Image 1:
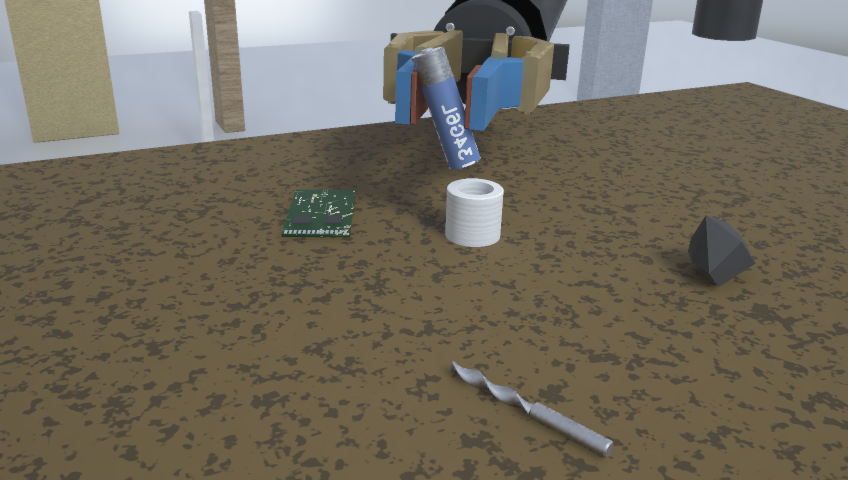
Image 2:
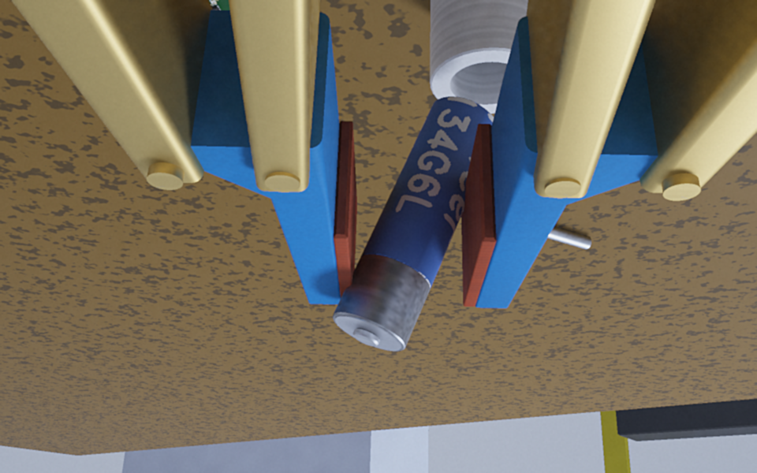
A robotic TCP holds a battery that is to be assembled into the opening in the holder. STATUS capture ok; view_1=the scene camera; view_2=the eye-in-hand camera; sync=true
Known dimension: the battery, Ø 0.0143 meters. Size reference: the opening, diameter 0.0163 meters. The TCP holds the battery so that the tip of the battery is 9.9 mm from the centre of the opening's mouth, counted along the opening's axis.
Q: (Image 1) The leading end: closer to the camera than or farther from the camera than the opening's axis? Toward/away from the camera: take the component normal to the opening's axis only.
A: Farther

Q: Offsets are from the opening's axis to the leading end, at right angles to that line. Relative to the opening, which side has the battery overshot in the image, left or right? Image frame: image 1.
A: Left

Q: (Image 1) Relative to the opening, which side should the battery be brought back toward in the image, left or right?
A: Right

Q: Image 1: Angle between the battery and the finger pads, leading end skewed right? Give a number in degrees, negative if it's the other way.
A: 22

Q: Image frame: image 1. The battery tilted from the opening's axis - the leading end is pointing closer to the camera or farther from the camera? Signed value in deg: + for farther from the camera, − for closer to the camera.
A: -5
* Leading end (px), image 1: (465, 163)
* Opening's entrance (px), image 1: (475, 188)
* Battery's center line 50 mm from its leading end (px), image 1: (427, 52)
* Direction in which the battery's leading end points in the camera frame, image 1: [0.33, 0.89, 0.30]
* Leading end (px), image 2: (465, 118)
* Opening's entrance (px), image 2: (488, 84)
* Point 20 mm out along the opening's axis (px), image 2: (490, 168)
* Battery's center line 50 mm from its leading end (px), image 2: (367, 333)
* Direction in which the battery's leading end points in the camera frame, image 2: [0.39, -0.84, 0.38]
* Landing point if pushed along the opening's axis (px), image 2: (464, 77)
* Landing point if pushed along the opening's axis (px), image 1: (464, 185)
